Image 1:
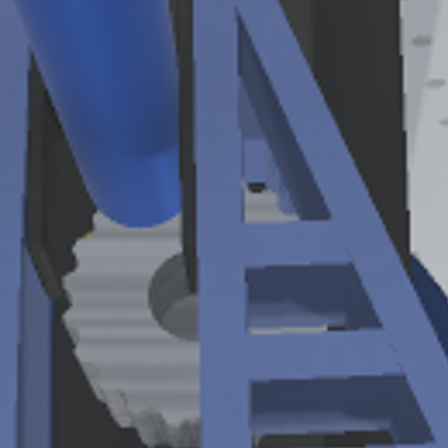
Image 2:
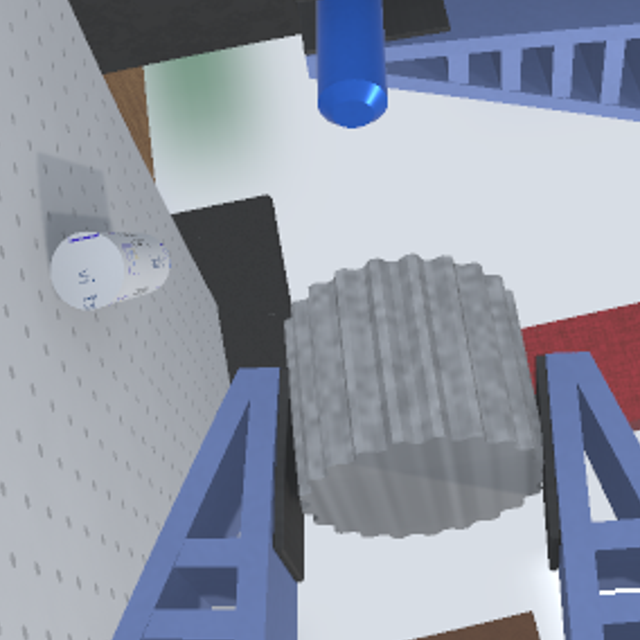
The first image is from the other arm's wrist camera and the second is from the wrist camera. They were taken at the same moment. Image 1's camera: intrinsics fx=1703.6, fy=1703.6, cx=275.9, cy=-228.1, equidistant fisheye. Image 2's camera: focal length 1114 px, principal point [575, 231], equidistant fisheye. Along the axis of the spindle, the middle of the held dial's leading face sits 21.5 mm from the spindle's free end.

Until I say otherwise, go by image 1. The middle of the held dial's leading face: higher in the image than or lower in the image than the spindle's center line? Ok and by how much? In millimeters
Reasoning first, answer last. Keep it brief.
Leading end at [196, 295], spindle at [142, 181]
Gap along the axis ≈ 21.5 mm
Pushed straight on, it lands at [180, 226]
Its miss has a component of 44.7 px toward the bottom of the picture
Scale that way ≈ 15.63 px/mm
Offset = 44.7 / 15.63 = 2.9 mm
Answer: lower, 2.9 mm
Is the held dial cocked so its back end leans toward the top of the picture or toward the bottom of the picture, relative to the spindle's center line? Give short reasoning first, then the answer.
Leading end at [196, 295]
10 mm back along its center line: [200, 326]
If it were straight, that would be at [201, 320]
The difference has a component of 6.2 px toward the bottom of the picture
At about 12.33 px/mm, that's 6.2 / 12.33 = 0.5 mm
Its back end leans asin(0.5 / 10) = 3° that way, so its leading end points toward the top of the picture
Answer: down
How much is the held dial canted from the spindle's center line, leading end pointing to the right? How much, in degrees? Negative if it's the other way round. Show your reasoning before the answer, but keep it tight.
Leading end at [196, 295]
10 mm back along its center line: [200, 326]
If it were straight, that would be at [201, 320]
The difference has a component of 0.8 px to the left
At about 12.74 px/mm, that's 0.8 / 12.74 = 0.1 mm
Its back end leans asin(0.1 / 10) = 1° that way, so its leading end points to the right
Answer: +1
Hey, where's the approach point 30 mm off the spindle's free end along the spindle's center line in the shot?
[170, 280]
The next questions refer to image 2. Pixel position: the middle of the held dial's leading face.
[400, 321]
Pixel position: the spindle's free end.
[353, 114]
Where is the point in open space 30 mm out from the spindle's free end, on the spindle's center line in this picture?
[368, 403]
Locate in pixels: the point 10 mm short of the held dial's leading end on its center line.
[416, 427]
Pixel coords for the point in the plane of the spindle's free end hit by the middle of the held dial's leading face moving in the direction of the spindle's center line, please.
[386, 127]
